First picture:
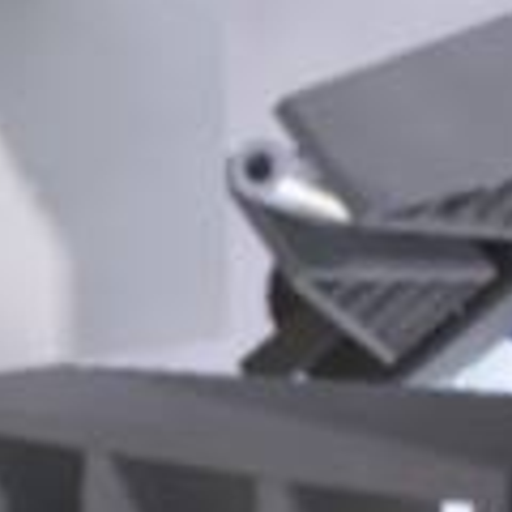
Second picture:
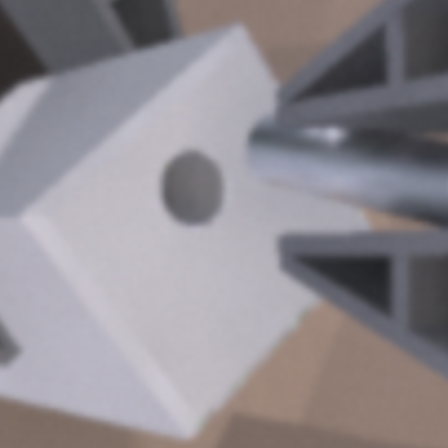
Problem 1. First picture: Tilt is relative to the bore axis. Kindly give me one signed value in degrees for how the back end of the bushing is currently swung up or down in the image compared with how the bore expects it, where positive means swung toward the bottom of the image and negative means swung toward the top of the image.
+8°
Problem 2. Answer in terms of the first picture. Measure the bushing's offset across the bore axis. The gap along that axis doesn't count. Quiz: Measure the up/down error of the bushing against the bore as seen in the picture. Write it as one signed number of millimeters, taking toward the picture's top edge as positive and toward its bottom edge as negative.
+1.0 mm
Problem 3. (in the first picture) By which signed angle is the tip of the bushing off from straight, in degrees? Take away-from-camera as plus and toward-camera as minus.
-7°
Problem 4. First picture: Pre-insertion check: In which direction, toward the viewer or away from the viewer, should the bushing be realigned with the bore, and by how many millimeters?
Away from the viewer, 2.9 mm
